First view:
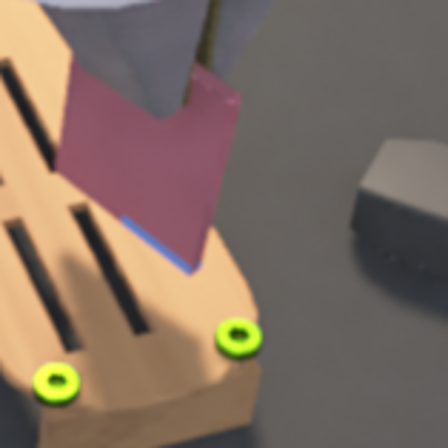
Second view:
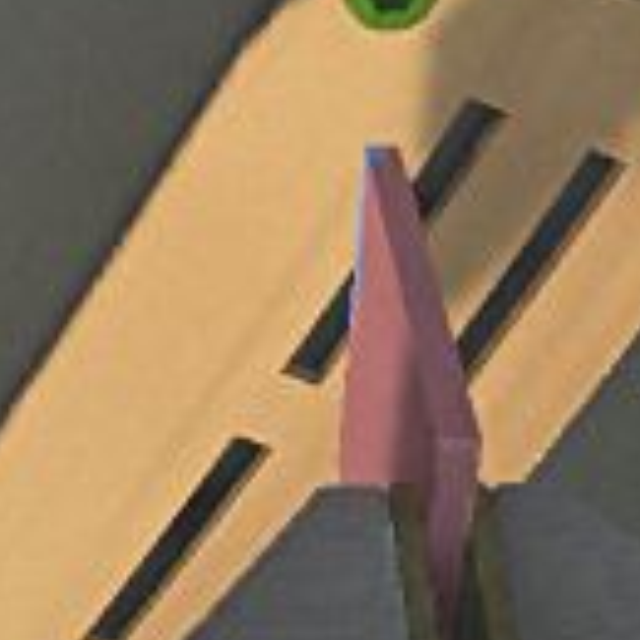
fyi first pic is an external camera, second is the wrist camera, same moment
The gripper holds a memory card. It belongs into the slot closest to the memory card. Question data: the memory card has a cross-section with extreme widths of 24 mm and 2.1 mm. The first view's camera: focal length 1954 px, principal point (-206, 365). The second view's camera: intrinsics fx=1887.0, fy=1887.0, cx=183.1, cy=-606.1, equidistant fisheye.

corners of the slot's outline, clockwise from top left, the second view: (468, 96), (509, 113), (319, 387), (279, 372)
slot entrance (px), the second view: (391, 249)
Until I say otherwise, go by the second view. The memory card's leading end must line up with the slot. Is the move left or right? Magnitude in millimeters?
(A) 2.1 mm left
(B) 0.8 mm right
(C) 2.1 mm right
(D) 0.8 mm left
C
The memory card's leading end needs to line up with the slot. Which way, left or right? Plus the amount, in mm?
right, 2.1 mm
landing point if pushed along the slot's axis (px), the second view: (358, 248)
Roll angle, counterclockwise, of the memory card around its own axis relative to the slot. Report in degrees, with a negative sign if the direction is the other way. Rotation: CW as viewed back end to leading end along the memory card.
+25.3
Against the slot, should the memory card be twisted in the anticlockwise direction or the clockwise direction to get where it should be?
clockwise
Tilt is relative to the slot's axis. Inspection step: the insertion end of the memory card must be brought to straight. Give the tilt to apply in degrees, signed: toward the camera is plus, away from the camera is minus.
4.0°
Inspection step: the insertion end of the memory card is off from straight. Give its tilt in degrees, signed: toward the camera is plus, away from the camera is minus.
-4.0°
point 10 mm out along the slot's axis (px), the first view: (115, 213)
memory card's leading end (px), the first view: (126, 220)
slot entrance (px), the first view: (110, 266)
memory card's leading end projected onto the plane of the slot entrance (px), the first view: (121, 258)
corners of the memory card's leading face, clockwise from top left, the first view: (54, 173), (65, 165), (200, 269), (189, 278)
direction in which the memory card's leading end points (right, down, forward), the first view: [0.02, 0.59, 0.81]
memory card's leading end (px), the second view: (367, 310)
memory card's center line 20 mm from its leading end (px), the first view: (145, 114)
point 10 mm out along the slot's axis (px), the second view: (406, 336)
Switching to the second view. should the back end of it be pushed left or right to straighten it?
left
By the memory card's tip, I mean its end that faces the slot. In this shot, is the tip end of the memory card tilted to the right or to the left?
It's tilted to the left.
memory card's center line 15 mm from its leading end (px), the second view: (395, 443)
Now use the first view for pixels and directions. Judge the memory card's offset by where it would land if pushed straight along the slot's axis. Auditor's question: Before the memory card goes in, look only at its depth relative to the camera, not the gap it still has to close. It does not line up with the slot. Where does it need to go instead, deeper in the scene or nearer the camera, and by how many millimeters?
Nearer the camera, 1.7 mm
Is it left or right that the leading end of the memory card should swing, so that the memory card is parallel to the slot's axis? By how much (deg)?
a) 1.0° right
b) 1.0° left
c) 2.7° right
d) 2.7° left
c
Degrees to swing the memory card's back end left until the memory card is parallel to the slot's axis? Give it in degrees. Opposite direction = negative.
+2.7
